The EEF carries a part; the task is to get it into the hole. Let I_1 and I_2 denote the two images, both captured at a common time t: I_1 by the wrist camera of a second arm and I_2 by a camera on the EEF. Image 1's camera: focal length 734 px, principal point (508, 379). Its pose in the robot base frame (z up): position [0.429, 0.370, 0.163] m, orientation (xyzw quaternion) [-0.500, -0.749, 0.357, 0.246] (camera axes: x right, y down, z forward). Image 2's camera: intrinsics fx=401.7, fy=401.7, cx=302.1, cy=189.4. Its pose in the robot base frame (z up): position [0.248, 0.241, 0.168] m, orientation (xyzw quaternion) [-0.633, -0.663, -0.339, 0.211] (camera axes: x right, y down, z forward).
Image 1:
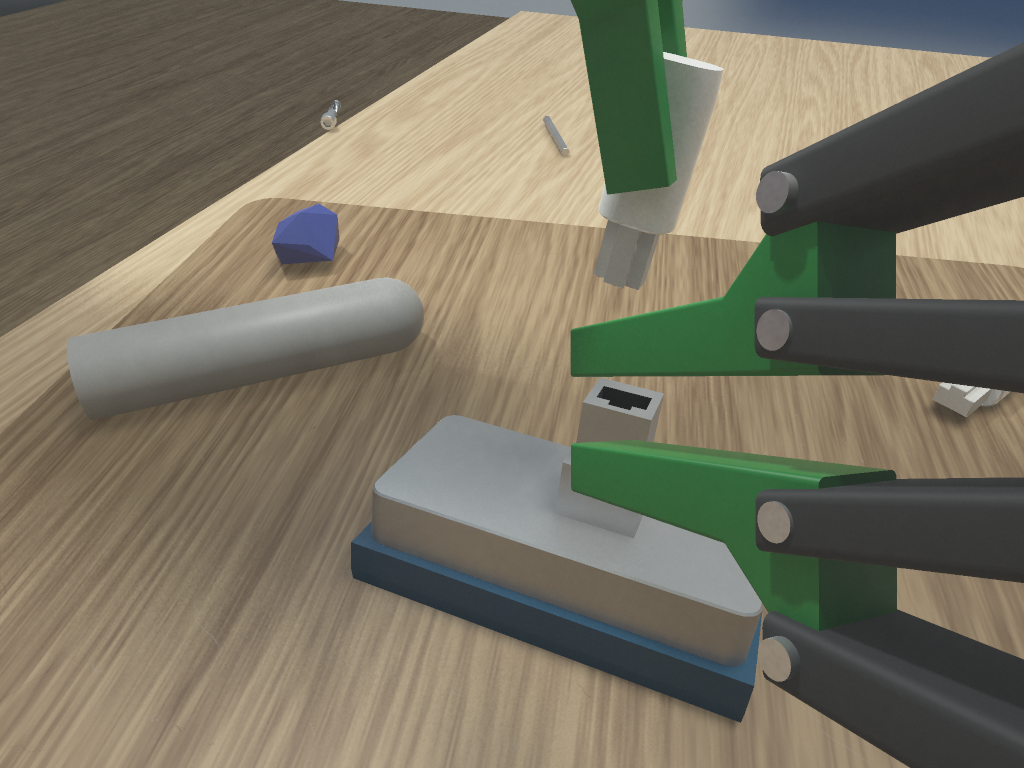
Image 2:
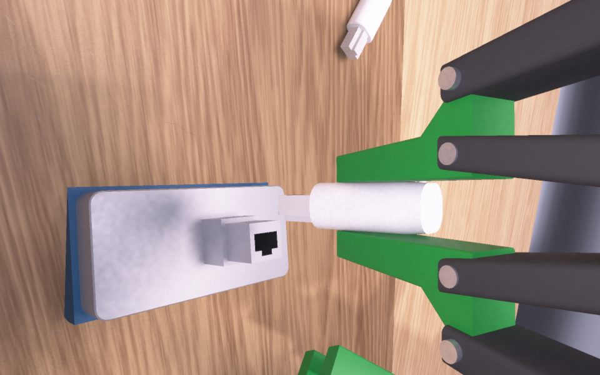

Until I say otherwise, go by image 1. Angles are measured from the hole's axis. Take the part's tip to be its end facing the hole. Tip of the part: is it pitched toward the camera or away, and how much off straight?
Away, 4.4°
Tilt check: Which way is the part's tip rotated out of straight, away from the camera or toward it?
The tip is rotated 4.4° away from the camera.
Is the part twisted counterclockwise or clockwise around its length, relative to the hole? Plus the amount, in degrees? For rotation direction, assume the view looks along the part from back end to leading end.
1.2° clockwise
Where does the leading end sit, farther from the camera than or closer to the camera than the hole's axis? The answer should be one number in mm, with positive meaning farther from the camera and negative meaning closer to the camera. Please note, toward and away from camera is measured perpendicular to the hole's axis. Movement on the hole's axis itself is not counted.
15.9
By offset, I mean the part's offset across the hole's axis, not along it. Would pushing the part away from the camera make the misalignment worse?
Yes
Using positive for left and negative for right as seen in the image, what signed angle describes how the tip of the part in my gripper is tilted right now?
6.1°
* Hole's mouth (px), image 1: (624, 397)
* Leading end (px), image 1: (619, 278)
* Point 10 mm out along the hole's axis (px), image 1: (631, 359)
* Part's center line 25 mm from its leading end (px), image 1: (648, 178)
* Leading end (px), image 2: (288, 204)
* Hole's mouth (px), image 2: (266, 241)
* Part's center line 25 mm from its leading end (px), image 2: (351, 206)
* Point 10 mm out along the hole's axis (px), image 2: (283, 241)
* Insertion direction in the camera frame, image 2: [-0.72, 0.06, 0.70]
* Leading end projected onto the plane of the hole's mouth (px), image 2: (246, 206)
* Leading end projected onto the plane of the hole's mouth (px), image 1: (603, 366)
